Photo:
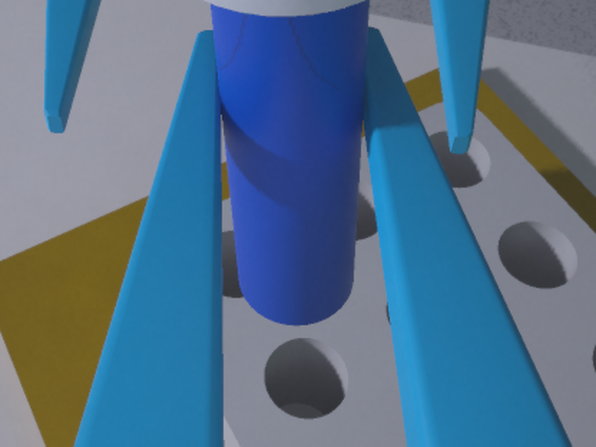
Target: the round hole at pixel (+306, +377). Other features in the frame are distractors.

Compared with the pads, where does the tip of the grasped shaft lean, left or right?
right
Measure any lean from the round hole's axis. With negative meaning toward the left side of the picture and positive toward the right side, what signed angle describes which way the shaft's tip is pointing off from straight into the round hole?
+4°
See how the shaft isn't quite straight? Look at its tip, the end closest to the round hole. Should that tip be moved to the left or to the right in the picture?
Left
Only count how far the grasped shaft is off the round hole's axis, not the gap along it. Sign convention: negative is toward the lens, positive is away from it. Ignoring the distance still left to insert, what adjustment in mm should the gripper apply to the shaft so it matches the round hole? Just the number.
10.9
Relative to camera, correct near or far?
Far
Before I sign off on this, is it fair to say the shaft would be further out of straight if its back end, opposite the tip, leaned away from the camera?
Yes
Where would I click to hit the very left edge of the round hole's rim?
(264, 371)
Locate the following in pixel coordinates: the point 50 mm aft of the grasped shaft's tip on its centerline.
(290, 39)
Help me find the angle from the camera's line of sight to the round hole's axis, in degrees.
23 degrees
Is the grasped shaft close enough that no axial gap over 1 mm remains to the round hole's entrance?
no
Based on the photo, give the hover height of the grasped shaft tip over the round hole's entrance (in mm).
64.5 mm
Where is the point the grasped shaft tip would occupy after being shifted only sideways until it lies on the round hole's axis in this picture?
(325, 220)
